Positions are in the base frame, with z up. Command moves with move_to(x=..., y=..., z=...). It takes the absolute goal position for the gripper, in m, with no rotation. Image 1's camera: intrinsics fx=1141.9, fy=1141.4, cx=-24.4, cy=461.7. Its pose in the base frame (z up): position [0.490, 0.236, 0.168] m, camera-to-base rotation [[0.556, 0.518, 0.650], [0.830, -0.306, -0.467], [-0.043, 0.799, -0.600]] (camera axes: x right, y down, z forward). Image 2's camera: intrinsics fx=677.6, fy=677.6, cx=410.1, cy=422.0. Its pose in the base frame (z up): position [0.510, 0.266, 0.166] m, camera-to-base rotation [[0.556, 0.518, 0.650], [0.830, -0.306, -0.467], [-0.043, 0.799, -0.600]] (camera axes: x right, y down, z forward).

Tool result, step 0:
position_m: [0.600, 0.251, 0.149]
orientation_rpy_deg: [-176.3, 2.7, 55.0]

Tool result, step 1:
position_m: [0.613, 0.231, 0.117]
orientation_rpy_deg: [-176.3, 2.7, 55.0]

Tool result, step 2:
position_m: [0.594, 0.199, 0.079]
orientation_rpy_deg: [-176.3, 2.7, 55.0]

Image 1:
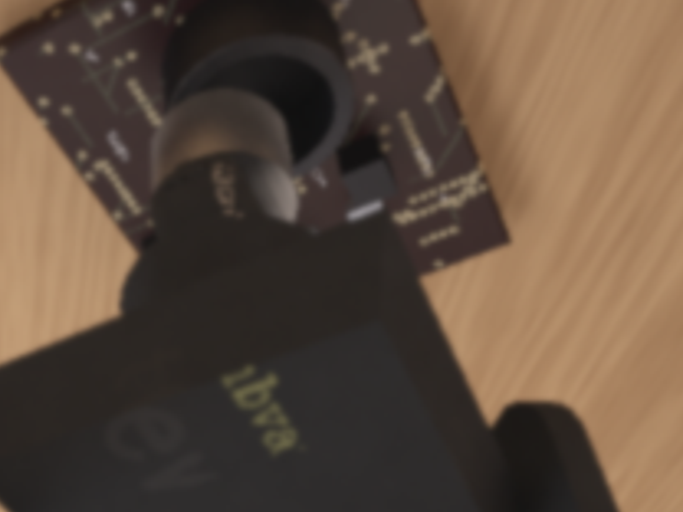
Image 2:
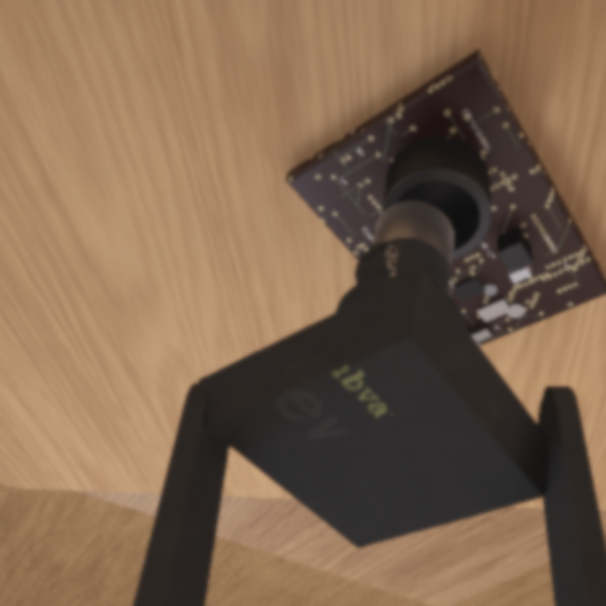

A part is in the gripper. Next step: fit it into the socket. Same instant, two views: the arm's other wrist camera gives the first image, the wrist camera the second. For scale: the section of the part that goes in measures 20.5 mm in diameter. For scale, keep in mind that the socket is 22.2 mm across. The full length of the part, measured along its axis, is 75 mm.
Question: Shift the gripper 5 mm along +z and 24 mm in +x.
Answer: move_to(x=0.618, y=0.199, z=0.084)
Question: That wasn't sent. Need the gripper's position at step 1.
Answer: [0.613, 0.231, 0.117]
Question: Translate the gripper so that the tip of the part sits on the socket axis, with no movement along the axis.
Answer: move_to(x=0.594, y=0.206, z=0.079)
